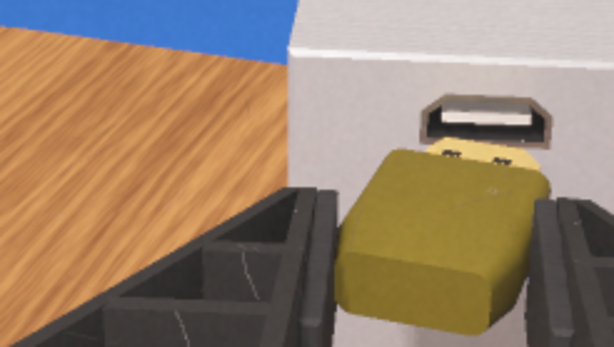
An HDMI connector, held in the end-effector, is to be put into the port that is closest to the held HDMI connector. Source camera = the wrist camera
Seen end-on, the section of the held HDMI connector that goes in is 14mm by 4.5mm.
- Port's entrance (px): [486, 121]
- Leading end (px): [483, 159]
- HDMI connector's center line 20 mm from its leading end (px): [442, 235]
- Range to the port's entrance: 18.7 cm
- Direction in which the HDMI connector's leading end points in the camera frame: [0.26, -0.43, 0.86]
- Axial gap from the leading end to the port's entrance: 7.8 mm
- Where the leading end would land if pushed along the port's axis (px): [482, 131]

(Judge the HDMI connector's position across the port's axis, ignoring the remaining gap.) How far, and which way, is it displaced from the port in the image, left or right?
0.6 mm left

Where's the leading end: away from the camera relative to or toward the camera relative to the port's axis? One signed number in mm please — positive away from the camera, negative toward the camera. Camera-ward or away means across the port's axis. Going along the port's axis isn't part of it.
1.3

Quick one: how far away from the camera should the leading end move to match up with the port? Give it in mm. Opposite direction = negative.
-1.3

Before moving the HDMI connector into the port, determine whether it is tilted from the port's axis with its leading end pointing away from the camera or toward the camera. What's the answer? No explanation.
Away

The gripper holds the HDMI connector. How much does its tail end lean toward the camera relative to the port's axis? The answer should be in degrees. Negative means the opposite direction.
2
